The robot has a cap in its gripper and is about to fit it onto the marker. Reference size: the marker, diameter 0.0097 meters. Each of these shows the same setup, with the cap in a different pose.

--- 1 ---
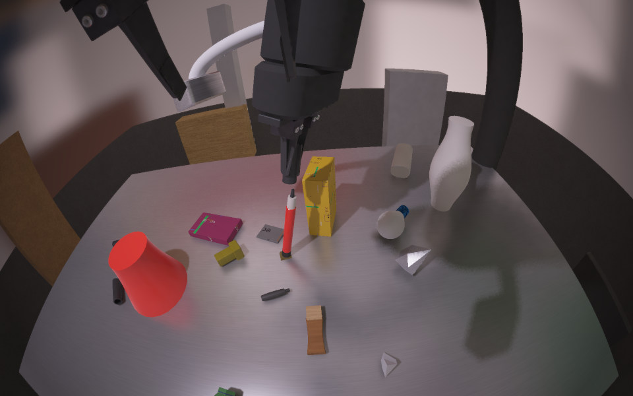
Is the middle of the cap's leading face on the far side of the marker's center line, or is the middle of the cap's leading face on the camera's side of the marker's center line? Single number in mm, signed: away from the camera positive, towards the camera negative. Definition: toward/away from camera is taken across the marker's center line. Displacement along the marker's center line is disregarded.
-1
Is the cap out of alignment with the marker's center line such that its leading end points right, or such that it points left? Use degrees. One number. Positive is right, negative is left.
1.9

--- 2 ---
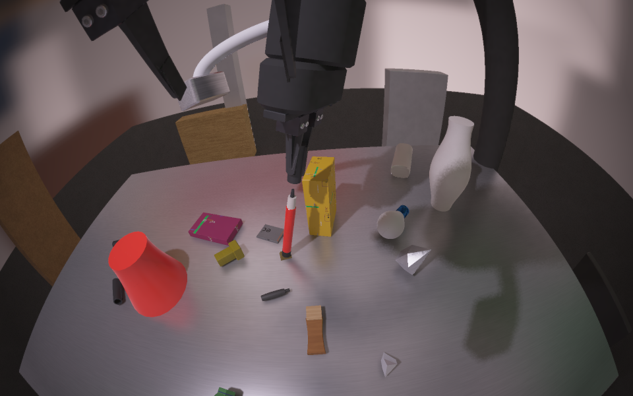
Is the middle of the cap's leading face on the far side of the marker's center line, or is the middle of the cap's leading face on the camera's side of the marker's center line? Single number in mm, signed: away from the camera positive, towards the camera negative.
0
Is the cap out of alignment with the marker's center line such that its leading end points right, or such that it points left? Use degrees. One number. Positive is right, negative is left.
0.0

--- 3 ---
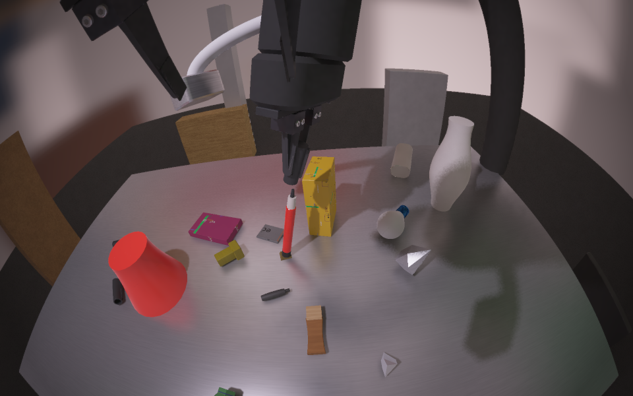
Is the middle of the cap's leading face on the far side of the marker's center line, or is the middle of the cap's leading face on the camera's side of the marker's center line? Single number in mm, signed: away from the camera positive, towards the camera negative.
-8
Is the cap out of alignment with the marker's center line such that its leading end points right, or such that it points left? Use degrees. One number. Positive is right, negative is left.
-7.6

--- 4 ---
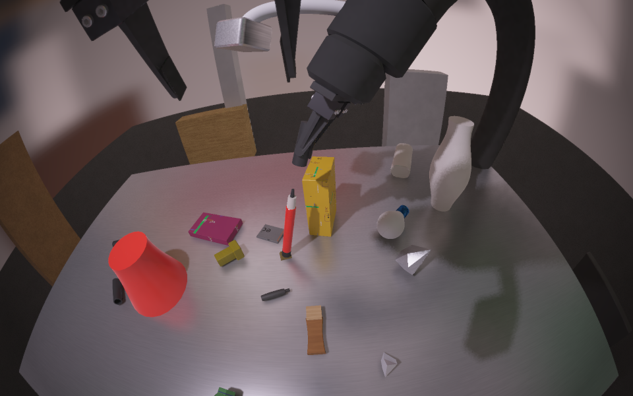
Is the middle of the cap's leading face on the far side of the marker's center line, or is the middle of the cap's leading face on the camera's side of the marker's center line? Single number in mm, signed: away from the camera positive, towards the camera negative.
-3
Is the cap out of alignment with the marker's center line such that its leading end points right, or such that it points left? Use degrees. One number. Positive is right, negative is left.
-5.4

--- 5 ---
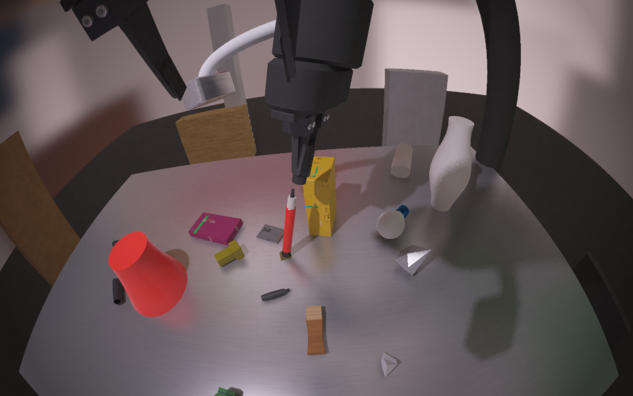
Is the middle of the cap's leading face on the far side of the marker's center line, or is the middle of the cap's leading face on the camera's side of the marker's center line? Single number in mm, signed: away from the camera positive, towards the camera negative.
-2
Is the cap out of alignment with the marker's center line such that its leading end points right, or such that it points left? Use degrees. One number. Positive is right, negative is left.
-2.6
